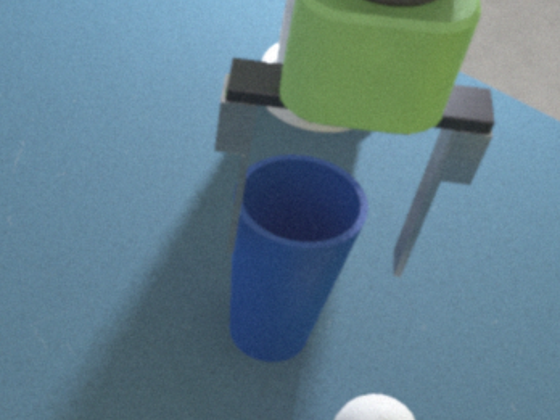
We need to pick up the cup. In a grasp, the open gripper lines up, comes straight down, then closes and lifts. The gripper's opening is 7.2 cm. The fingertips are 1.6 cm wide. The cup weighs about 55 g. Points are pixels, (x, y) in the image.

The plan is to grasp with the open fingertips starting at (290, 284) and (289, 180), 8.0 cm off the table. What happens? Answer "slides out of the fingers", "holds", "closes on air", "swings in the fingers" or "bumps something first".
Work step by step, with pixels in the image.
Way in: clear.
The fingers overlap it by 2.1 cm from their tips.
Width at the pads: 6.2 cm
Once gripped, the pads press on it head-on.
Weight: about 55 g
Center of mass: (282, 272), 0.2 cm horizontally from the middle of where it's gripped
The pads can hold that.
Answer: holds
